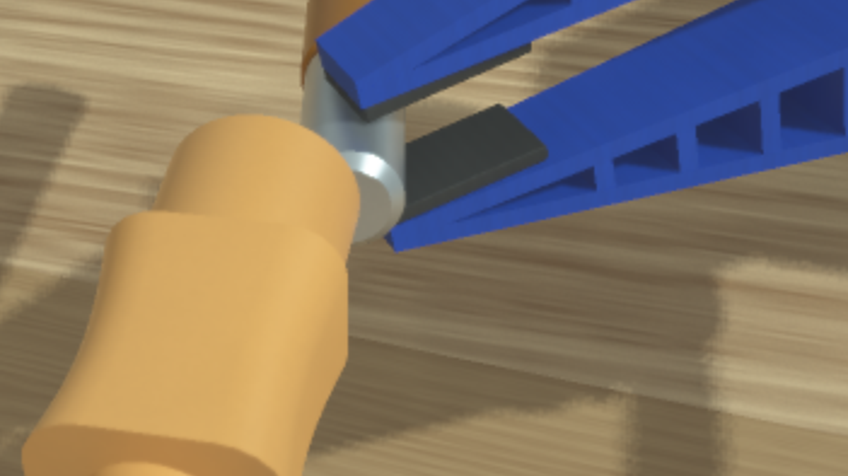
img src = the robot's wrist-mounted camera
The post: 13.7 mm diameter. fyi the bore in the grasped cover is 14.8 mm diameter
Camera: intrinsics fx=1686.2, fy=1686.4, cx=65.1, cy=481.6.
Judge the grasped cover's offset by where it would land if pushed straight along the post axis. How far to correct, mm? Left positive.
-10 mm
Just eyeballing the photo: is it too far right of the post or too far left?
It's too far left.
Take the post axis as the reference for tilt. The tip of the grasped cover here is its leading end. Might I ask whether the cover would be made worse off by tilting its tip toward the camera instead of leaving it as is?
Yes
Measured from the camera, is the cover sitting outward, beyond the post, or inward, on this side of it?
Inward
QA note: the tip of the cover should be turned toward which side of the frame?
Left
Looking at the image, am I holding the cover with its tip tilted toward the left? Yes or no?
No
